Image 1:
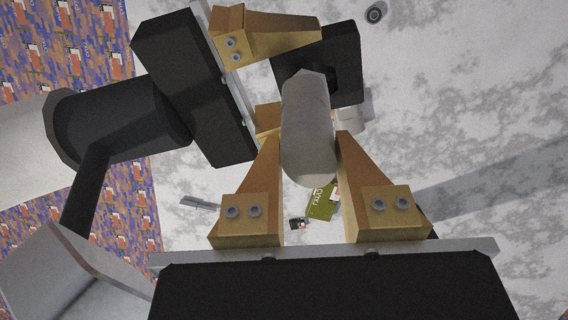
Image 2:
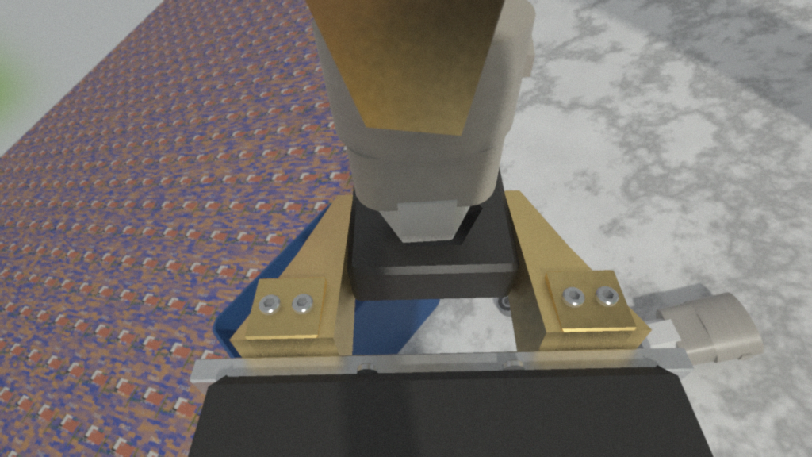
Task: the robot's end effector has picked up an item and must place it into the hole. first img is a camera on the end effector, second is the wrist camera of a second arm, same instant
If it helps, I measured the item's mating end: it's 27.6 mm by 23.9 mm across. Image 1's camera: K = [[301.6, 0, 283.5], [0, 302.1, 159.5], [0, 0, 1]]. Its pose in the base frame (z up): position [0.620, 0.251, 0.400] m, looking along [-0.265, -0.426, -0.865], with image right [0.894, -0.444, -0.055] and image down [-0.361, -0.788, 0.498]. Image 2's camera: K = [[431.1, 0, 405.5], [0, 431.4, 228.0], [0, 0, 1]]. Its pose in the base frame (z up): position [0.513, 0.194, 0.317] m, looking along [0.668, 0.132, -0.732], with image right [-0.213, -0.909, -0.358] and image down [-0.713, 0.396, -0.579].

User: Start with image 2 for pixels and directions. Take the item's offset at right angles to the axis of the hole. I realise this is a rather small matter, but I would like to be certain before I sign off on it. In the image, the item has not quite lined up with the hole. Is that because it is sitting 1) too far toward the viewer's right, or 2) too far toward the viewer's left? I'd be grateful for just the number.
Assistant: 2
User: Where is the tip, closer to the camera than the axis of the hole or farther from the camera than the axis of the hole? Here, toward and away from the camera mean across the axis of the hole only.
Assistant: Closer
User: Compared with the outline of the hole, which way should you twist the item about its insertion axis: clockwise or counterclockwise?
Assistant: Twist it clockwise.
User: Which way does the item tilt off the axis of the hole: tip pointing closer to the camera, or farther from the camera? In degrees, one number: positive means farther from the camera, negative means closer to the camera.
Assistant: +2
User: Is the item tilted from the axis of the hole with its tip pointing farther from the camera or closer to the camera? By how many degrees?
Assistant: Farther, 2 degrees
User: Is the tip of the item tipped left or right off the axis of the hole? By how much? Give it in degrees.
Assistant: Right, 1 degree
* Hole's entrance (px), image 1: x=314, y=83
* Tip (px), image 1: x=306, y=87
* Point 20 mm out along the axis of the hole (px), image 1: x=316, y=105
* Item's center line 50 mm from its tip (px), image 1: x=308, y=150
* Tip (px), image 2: x=424, y=208
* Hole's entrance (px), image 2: x=432, y=209
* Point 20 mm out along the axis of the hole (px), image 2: x=433, y=162
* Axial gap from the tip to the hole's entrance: 5.8 mm
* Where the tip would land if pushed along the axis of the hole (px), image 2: x=424, y=221
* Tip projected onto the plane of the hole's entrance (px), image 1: x=306, y=81
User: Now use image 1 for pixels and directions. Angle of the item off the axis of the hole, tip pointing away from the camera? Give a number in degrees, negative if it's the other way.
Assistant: +1
